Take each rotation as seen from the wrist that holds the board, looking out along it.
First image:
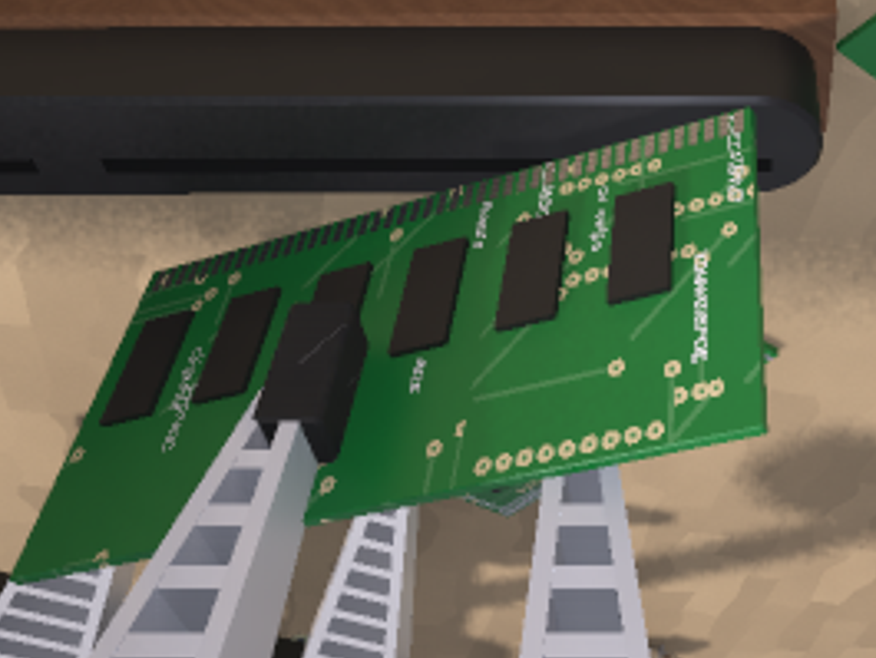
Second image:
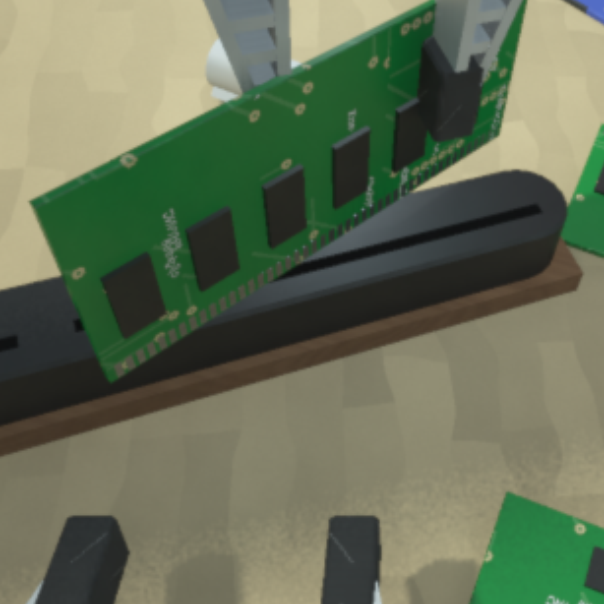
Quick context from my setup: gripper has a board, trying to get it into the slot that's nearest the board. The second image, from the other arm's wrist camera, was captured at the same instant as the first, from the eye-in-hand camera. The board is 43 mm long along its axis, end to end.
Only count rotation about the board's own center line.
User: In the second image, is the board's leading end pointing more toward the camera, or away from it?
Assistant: away
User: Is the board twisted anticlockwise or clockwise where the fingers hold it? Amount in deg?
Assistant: 22° anticlockwise
